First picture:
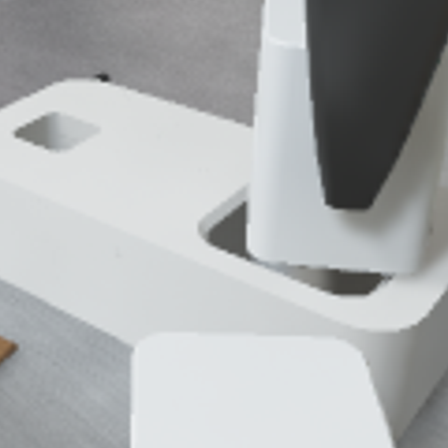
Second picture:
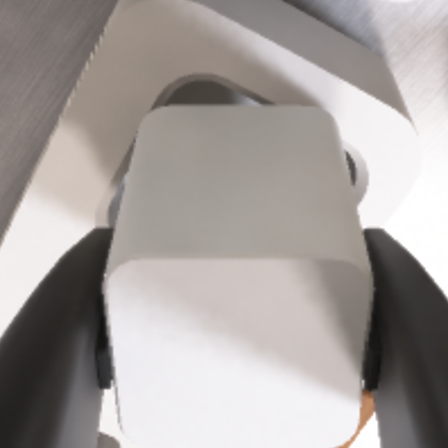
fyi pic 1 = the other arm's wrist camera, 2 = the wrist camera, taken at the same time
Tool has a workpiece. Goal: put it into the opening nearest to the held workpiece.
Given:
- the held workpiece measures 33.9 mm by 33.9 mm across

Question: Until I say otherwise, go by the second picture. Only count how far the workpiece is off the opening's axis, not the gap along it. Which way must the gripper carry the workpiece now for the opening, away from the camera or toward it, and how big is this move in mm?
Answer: Away from the camera, 2.7 mm.
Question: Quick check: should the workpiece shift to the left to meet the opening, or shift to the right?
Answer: It should shift to the left.
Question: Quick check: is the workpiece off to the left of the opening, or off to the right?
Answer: It's off to the right.
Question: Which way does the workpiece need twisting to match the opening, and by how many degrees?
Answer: Clockwise, 29°
